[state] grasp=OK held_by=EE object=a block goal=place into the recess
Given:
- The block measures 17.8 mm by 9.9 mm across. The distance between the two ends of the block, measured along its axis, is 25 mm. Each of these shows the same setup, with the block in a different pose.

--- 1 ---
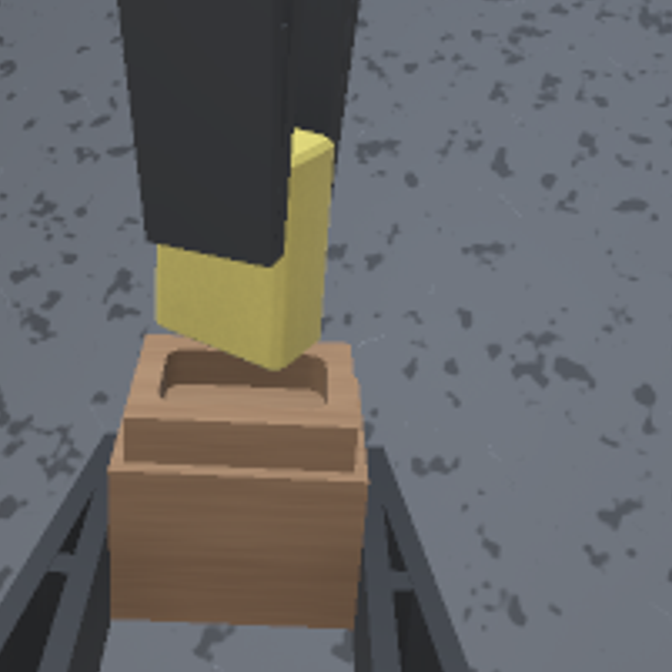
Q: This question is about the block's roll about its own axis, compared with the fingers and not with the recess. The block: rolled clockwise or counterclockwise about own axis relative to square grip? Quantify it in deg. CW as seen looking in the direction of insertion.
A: 12° clockwise

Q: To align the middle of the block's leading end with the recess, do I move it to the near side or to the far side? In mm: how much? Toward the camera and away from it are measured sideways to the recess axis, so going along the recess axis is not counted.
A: 2.2 mm to the near side
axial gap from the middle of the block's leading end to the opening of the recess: 4.6 mm

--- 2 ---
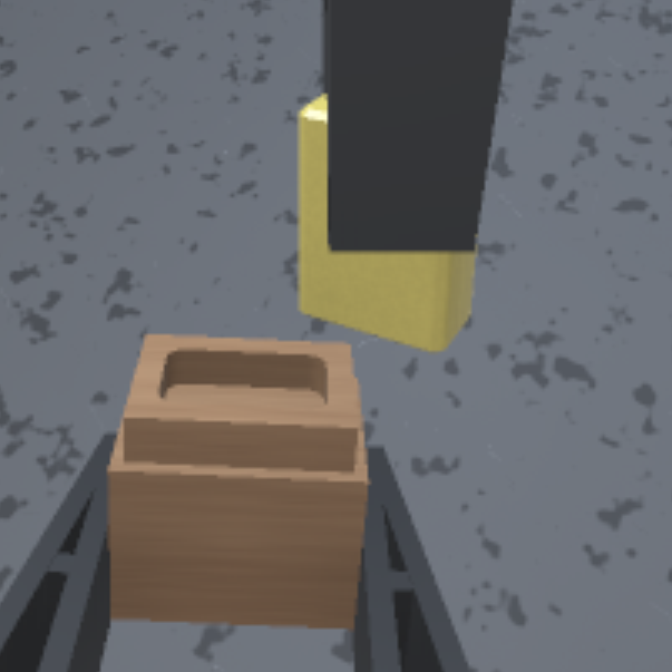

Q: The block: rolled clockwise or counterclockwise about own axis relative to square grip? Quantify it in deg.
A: 29° clockwise

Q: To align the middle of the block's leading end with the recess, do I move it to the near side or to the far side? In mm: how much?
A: 1.0 mm to the near side
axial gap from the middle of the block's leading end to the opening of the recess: 8.9 mm
